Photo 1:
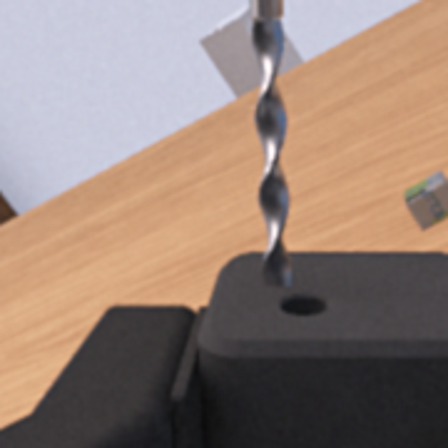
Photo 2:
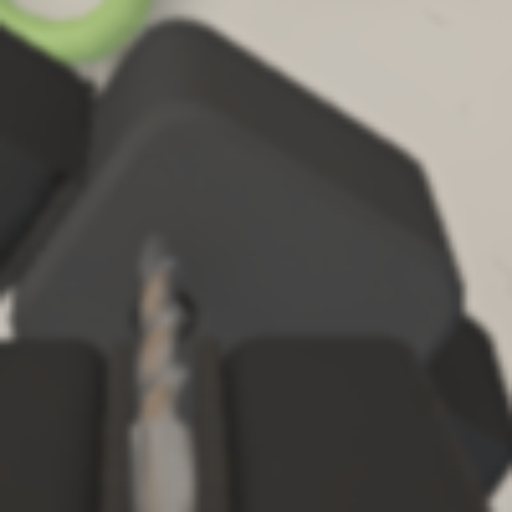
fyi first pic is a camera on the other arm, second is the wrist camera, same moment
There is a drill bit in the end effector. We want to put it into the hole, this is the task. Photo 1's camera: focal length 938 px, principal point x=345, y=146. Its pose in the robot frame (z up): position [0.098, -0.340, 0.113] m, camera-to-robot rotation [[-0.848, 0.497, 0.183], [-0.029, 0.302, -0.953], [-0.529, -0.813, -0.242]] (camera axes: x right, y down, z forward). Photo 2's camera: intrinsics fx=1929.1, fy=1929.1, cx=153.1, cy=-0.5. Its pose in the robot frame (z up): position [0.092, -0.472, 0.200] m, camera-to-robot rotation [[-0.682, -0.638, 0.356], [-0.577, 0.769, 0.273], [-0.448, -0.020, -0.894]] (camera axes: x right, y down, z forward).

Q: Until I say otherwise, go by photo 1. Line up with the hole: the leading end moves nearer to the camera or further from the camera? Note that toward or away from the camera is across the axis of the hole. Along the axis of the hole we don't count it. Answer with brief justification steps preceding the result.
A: Photo 1: leading end at x=276, y=283, hole at x=304, y=304
Photo 2: leading end at x=164, y=252, hole at x=165, y=319
Let g be the gap along the axis, d the offset away from photo 1's camera, and s the offset to the right in photo 1
s ≈ -2.6 mm
In photo 1 it looks 2.0 mm out along the axis: 0.9 g + 0.43 d + 0.01 s = 2.0
In photo 2 it looks -4.5 mm out along the axis: 0.45 g - 0.77 d + 0.45 s = -4.5
Solving: g = 0.1 mm, d = 4.4 mm
Final answer: Nearer
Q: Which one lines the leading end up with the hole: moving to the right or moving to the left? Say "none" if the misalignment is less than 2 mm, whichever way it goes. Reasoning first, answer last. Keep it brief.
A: Leading end at x=276, y=283, hole at x=304, y=304
Gap along the axis ≈ 0.2 mm
Pushed straight in, it lands at x=277, y=285
Its miss has a component of 27.0 px to the left
Scale that way ≈ 10.35 px/mm
Offset = 27.0 / 10.35 = 2.6 mm
Final answer: Right
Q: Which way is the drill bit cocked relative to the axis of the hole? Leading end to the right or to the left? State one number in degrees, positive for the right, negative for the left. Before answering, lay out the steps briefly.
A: Leading end at x=276, y=283
20 mm back along its center line: x=269, y=84
If it were straight, that would be at x=272, y=85
The difference has a component of 3.3 px to the left
At about 10.74 px/mm, that's 3.3 / 10.74 = 0.3 mm
Its tail end leans asin(0.3 / 20) = 1° that way, so its leading end points to the right
Final answer: 1
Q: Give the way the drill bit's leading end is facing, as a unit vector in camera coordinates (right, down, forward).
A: [0.02, 0.97, 0.25]
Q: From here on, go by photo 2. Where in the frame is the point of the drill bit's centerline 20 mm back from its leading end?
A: x=165, y=390
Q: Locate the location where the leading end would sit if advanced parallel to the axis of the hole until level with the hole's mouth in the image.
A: x=164, y=251
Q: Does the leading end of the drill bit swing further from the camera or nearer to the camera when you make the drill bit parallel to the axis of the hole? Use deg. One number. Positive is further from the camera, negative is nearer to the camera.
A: -2
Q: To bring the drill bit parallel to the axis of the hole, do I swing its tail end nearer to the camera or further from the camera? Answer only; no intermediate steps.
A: Further
